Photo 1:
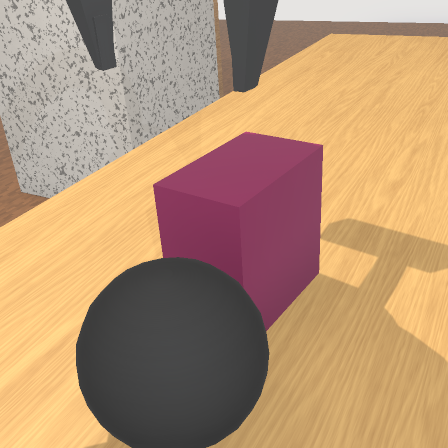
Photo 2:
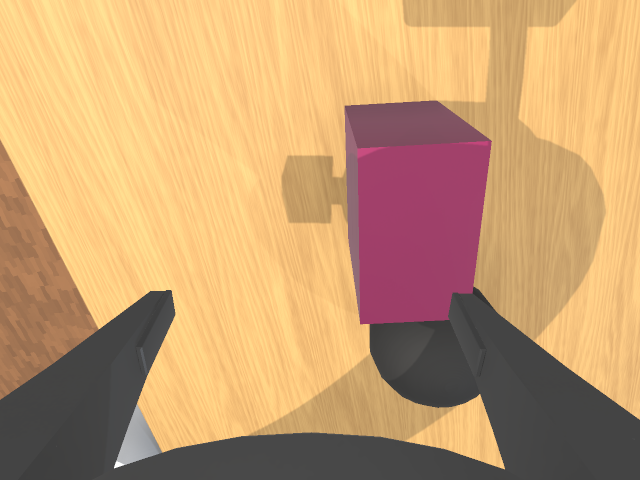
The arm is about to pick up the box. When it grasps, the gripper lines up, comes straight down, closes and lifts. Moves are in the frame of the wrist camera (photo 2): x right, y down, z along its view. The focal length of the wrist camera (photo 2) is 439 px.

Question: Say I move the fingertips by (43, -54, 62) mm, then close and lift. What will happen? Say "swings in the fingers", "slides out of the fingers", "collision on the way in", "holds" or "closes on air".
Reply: holds
